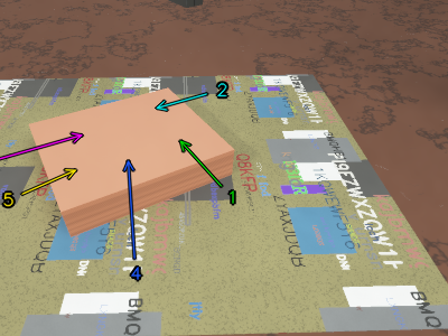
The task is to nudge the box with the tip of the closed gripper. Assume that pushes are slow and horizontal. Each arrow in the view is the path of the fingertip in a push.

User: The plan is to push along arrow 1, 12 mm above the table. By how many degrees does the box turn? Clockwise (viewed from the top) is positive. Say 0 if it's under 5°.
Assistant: -25
